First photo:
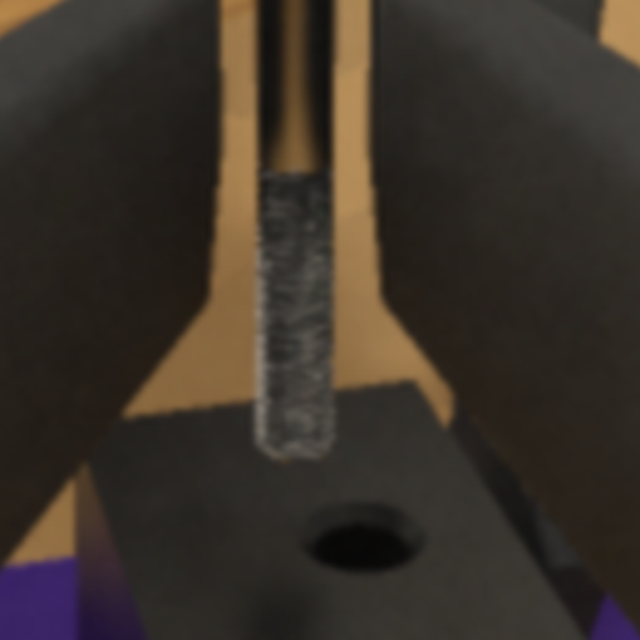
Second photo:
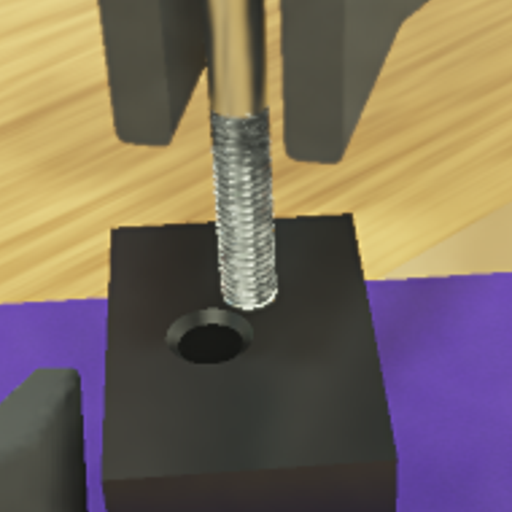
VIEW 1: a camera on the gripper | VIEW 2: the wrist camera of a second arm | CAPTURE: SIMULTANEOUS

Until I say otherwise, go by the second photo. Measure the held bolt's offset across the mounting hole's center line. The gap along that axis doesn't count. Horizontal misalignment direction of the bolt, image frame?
right
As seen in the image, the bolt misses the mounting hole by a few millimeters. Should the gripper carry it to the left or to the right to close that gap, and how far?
To the left, 4.7 mm
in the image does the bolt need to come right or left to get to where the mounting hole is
left
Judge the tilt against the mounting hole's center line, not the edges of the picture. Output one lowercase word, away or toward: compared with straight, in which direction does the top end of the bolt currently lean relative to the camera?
toward
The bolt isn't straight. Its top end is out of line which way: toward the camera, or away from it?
toward
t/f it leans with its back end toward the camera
true
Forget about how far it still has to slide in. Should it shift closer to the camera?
No
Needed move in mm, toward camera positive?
-2.5 mm
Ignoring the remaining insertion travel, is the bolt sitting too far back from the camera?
No.
